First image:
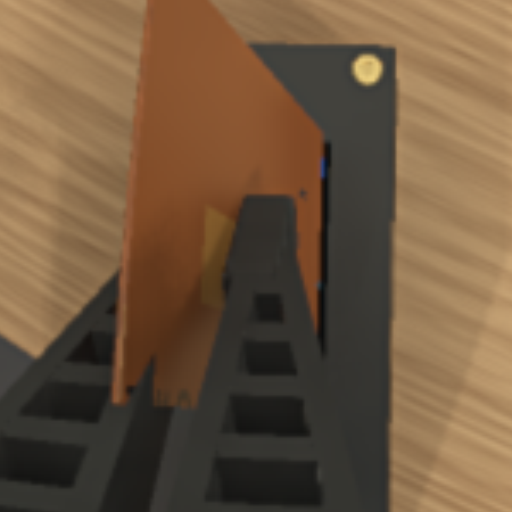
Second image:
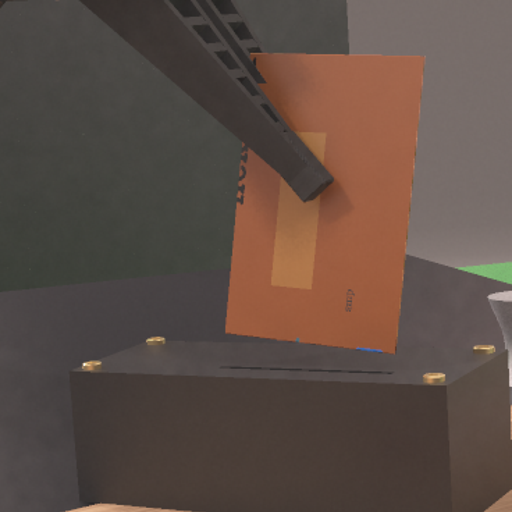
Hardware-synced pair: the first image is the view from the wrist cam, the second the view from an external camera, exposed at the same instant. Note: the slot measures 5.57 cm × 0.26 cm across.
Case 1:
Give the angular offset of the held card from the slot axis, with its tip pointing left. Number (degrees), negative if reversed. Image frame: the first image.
-9
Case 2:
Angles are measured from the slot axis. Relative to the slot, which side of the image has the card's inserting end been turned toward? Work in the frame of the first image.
Right
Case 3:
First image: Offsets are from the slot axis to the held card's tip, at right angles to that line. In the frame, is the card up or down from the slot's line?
It's up from the line in the frame.
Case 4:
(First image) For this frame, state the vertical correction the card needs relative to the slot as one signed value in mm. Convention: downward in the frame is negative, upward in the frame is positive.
-1.7 mm
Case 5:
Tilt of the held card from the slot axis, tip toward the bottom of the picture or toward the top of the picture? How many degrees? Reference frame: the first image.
6° down
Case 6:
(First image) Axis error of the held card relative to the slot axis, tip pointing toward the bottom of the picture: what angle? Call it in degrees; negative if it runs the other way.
6
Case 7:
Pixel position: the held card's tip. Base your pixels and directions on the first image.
x=316, y=268
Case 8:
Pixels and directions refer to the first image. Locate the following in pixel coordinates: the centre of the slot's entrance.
x=320, y=279
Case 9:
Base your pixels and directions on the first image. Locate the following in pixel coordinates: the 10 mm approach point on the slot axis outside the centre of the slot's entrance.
x=315, y=277
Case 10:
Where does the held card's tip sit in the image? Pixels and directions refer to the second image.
x=307, y=343
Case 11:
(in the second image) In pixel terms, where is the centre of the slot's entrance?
x=303, y=370
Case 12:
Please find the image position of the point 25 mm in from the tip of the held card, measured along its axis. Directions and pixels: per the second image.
x=315, y=260
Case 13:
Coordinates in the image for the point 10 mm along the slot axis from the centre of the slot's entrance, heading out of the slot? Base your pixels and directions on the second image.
x=301, y=337
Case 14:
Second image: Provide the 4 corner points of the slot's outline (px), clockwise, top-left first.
x=218, y=367, x=222, y=366, x=394, y=372, x=391, y=374
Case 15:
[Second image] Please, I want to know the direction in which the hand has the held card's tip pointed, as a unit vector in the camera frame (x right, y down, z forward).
[-0.07, 0.99, 0.09]
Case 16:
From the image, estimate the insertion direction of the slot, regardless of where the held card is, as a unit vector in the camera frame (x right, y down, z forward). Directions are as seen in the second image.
[0.09, 0.98, 0.16]
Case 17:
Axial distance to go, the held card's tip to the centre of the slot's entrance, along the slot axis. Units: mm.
8.2 mm
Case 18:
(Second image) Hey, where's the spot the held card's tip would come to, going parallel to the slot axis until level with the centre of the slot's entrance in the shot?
x=309, y=370
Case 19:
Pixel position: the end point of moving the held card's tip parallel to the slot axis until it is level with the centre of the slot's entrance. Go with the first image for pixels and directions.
x=320, y=270
